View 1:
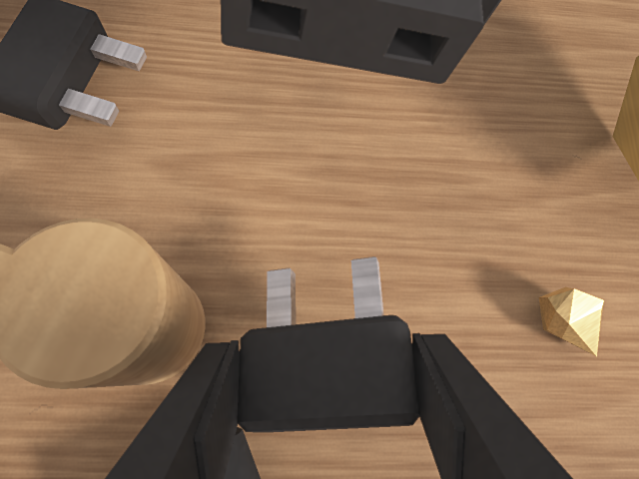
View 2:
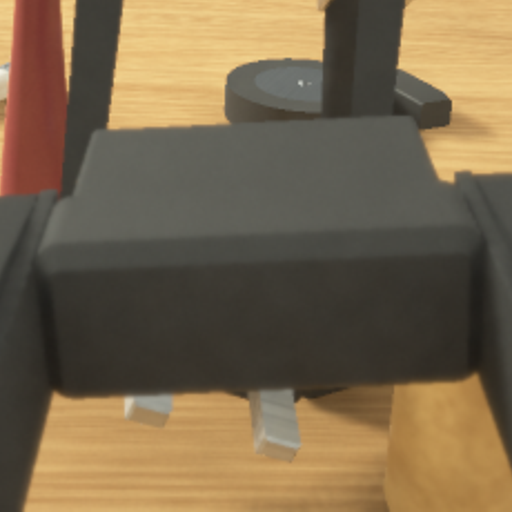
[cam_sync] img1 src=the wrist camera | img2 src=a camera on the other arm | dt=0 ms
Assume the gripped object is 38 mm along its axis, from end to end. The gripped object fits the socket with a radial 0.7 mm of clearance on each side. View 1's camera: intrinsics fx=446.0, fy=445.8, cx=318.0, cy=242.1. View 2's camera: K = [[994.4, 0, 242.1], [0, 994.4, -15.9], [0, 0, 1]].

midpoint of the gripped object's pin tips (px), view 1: (322, 265)
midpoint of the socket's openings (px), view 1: (347, 34)
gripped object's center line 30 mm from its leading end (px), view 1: (327, 388)
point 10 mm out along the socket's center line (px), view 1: (345, 88)
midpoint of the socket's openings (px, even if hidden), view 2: (255, 175)
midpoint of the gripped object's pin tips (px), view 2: (214, 434)
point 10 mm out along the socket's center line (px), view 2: (253, 139)
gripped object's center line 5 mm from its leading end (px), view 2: (212, 409)
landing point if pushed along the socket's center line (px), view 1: (326, 192)
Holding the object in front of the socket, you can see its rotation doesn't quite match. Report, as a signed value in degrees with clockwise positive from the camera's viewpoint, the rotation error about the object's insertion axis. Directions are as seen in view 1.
-26 degrees
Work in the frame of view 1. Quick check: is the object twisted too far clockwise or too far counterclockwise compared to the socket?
counterclockwise
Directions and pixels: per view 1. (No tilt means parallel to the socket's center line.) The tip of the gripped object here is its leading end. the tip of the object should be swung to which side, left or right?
right
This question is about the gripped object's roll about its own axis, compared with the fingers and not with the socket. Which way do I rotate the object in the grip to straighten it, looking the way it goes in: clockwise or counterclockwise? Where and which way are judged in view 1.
clockwise
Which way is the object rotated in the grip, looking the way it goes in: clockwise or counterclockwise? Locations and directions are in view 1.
counterclockwise
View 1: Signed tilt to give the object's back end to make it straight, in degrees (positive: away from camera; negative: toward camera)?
+5°
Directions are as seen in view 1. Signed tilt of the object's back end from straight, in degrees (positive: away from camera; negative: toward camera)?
-5°
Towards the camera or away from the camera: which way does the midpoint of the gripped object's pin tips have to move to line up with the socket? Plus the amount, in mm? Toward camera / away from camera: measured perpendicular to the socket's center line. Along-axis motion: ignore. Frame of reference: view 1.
towards, 55.4 mm
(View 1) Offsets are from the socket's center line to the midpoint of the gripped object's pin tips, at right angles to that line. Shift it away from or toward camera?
Toward
